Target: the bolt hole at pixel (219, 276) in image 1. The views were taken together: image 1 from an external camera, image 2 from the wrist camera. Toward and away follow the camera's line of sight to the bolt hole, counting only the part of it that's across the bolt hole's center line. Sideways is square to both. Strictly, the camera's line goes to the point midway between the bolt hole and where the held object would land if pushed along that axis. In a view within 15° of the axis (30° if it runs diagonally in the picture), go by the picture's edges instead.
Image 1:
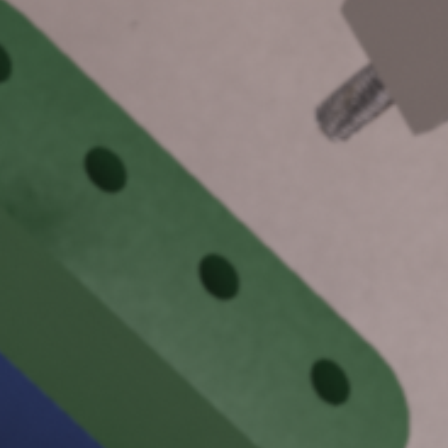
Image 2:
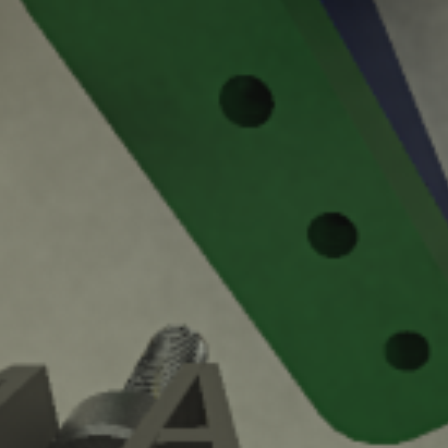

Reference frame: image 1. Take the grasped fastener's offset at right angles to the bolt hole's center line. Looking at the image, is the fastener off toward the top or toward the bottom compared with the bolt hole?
It's off toward the top of the image.
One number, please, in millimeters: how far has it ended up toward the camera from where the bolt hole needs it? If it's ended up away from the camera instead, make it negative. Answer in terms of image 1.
+10 mm
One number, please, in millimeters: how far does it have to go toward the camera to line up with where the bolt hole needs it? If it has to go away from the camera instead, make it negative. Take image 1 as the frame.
-10 mm
